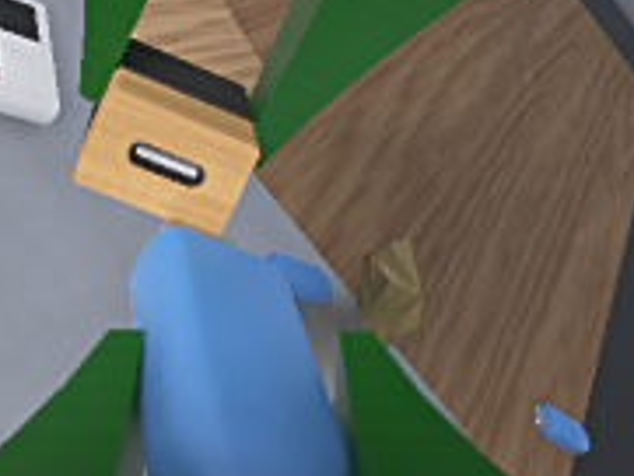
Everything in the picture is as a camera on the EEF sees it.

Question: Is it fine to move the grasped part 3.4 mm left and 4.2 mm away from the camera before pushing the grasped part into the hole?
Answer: No. That move goes the wrong way. Swing the grasped part's back end 5° left and 5° towards the camera, pivoting on its tip. Roll it 3° counterclockwise, as seen from its back end. Move the grasped part 3.4 mm left and 4.2 mm towards the camera. Then guide it straight in.

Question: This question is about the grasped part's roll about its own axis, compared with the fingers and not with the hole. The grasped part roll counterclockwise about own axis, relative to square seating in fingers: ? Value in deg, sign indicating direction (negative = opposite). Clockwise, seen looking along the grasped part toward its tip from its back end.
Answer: -27
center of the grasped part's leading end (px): (200, 239)
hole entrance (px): (166, 165)
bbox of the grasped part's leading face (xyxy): [160, 217, 240, 260]
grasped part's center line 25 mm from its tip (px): (238, 415)
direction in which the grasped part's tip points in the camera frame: [-0.15, -0.32, 0.93]
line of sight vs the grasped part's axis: 31°
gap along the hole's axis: 8.7 mm
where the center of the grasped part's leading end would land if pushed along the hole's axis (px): (199, 203)
